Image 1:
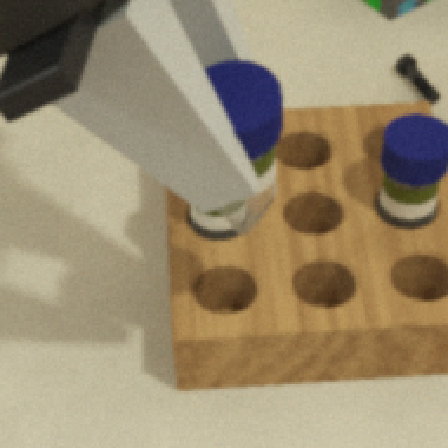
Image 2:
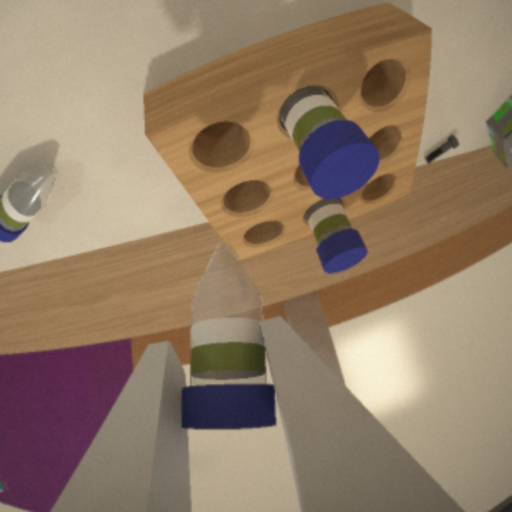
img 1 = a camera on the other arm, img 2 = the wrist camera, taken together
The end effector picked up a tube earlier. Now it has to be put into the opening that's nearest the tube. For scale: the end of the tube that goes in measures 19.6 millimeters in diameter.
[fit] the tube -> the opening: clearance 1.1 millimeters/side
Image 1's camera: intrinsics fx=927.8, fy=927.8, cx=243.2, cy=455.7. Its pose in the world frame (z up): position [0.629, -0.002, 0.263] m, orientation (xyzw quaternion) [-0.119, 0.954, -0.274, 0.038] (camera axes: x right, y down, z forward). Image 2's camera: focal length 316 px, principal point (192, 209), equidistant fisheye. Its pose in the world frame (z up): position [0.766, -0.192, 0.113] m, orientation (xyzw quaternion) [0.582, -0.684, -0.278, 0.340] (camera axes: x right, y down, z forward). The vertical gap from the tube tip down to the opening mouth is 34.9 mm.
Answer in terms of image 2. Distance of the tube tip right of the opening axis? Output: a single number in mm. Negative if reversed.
-8
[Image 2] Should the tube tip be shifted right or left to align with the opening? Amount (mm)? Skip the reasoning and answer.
8 mm right
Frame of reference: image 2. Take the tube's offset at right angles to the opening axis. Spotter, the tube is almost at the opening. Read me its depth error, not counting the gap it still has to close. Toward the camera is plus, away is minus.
-8 mm
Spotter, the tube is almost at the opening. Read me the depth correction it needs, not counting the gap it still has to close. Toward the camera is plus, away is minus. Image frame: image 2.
+8 mm
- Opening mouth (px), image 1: (225, 286)
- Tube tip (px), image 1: (244, 228)
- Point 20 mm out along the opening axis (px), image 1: (223, 243)
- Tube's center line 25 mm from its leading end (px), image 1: (240, 172)
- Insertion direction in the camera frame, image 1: [0.01, 0.53, 0.85]
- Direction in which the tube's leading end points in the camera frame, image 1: [0.05, 0.39, 0.92]
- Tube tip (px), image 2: (224, 246)
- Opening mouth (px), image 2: (222, 148)
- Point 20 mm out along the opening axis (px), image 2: (235, 189)
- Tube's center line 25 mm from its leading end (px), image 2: (227, 324)
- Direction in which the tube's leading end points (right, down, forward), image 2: [0.02, -0.79, 0.61]
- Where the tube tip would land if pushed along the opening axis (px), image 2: (205, 168)
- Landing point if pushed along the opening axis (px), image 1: (245, 305)
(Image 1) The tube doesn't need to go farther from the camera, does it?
Yes, it does.
